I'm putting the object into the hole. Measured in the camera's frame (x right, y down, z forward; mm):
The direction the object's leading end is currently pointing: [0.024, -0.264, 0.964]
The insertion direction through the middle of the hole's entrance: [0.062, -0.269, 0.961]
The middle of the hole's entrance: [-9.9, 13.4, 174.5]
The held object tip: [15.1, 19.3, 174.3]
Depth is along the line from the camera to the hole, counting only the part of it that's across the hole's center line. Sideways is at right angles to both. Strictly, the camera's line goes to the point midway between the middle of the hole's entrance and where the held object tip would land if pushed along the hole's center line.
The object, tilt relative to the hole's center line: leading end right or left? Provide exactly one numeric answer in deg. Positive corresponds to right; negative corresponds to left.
-2.1
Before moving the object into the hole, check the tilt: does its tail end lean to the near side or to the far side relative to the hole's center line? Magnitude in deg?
Near side, 0.6 degrees
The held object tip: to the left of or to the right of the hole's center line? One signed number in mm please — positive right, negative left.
25.5
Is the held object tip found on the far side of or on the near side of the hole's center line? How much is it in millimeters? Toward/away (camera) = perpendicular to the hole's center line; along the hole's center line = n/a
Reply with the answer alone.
Far side, 2.6 mm
